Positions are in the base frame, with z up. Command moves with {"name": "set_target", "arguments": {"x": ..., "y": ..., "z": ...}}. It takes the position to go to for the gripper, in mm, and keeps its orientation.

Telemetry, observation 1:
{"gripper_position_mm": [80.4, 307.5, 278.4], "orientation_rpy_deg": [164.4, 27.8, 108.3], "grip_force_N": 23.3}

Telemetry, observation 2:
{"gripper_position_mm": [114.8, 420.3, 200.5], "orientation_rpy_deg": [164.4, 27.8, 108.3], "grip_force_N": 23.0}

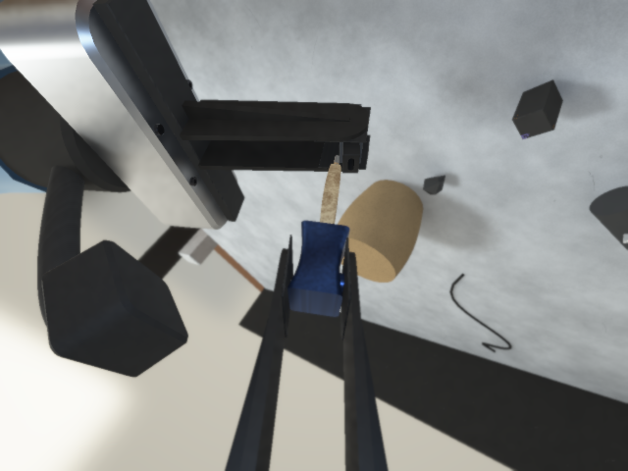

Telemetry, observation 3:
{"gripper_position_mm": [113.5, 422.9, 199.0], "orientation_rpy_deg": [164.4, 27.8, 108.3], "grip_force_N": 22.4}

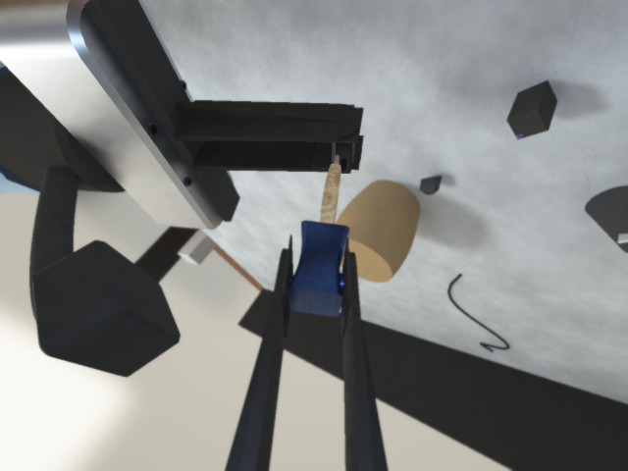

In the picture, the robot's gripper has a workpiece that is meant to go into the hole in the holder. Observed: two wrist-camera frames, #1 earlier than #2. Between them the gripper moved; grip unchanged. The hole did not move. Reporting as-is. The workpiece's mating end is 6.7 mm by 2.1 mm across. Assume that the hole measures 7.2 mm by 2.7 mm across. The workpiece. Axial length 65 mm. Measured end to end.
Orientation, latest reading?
[164.4, 27.8, 108.3]
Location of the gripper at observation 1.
[80.4, 307.5, 278.4]
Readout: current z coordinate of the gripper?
199.0
